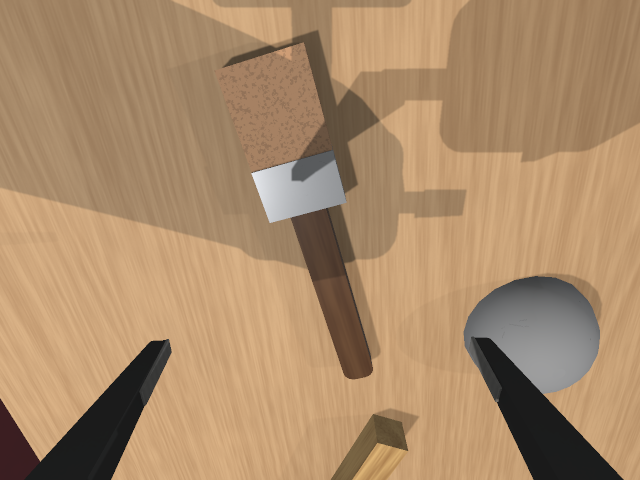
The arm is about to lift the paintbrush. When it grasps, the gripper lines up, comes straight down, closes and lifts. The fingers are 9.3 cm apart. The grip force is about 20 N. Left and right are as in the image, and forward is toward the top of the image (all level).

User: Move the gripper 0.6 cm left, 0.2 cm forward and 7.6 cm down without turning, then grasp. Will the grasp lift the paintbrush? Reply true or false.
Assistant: false

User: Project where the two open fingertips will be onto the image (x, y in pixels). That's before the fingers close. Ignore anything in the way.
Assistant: (211, 235) and (403, 233)

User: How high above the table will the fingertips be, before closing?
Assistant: 1.7 cm
